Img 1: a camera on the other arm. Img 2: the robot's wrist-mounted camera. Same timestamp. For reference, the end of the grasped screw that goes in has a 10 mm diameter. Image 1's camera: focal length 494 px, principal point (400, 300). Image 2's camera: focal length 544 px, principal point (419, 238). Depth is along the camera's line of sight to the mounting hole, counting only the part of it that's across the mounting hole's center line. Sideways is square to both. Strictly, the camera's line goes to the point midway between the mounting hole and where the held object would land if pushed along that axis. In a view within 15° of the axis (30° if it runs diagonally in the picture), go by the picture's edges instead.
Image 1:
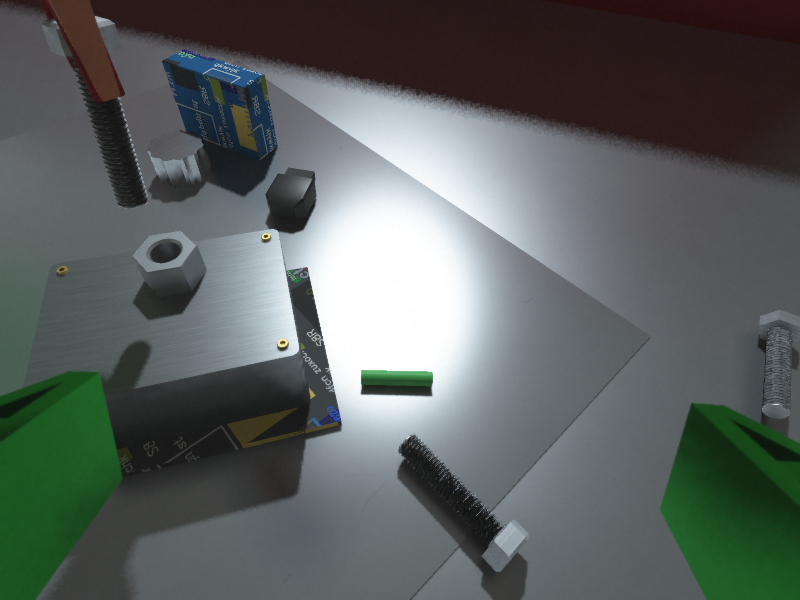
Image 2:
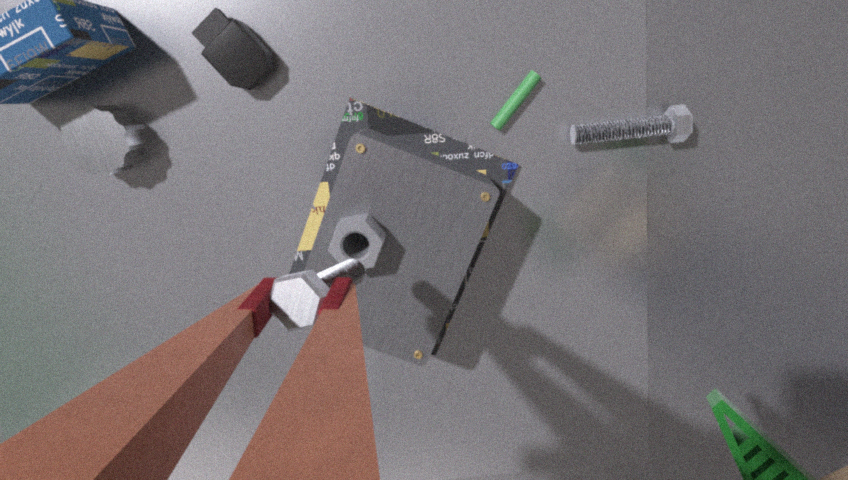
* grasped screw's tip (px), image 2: (353, 271)
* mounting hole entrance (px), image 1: (164, 250)
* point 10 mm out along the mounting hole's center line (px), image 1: (155, 231)
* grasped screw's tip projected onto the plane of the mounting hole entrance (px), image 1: (160, 256)
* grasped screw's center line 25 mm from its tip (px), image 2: (330, 283)
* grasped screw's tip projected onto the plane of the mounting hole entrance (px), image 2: (361, 251)

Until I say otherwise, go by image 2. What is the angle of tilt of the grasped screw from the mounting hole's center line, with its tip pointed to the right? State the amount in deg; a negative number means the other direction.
+13

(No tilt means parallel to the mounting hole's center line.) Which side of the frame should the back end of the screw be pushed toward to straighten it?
Right
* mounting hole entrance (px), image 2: (355, 246)
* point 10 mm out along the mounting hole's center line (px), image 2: (352, 252)
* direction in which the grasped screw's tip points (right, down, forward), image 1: [-0.04, 0.80, 0.60]

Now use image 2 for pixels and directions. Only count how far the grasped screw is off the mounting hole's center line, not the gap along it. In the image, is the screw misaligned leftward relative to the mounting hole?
No

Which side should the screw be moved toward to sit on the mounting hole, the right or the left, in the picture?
left

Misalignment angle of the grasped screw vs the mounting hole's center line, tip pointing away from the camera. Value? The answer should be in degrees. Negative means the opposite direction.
+4

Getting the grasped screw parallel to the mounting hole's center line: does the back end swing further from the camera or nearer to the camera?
further
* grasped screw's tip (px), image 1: (133, 202)
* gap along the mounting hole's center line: 26.5 mm

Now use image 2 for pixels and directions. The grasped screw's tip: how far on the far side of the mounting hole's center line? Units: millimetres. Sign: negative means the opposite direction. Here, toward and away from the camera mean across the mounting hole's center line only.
+1.4
